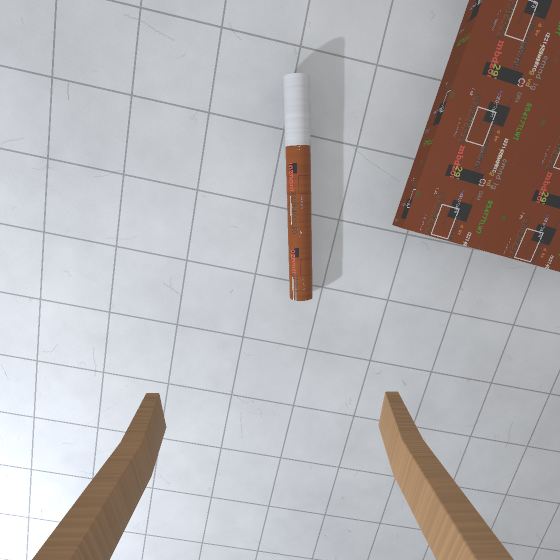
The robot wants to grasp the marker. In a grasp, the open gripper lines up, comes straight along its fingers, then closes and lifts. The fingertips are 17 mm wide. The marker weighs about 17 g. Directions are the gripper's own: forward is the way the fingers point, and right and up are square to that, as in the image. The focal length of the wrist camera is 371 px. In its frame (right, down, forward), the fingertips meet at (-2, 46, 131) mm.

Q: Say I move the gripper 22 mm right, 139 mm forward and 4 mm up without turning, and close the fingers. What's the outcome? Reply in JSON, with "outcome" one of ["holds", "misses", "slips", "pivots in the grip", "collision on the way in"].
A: {"outcome": "holds"}
